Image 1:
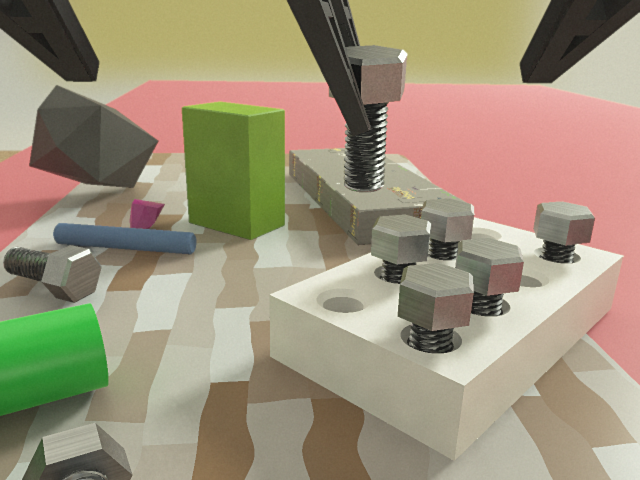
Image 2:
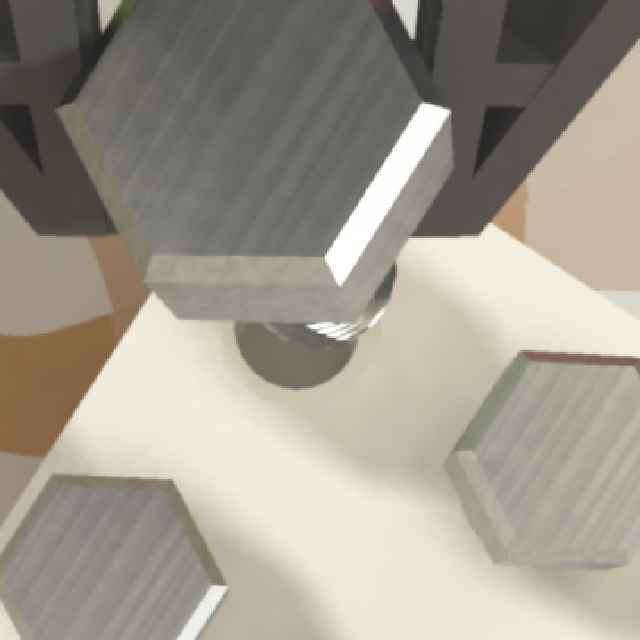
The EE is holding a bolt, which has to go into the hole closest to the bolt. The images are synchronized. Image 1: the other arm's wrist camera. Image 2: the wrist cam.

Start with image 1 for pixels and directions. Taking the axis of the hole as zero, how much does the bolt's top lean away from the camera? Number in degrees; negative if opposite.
-8
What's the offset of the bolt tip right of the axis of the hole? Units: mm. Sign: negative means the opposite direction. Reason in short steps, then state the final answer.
Lower end at (363, 184), hole at (343, 300)
Gap along the axis ≈ 37.2 mm
Pushed straight in, it lands at (357, 300)
Its miss has a component of 14.4 px right
Scale that way ≈ 3.2 px/mm
Offset = 14.4 / 3.2 = 4.5 mm
So: 4.5
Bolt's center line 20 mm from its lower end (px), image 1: (366, 116)
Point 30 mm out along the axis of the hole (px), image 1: (347, 208)
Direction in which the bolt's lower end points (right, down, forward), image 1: [0.00, 0.87, 0.50]
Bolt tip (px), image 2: (320, 273)
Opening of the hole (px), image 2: (297, 322)
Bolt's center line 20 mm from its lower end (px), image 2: (287, 196)
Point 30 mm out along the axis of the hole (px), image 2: (306, 241)
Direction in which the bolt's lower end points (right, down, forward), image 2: [0.13, -0.02, 0.99]
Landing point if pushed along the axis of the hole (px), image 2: (306, 366)
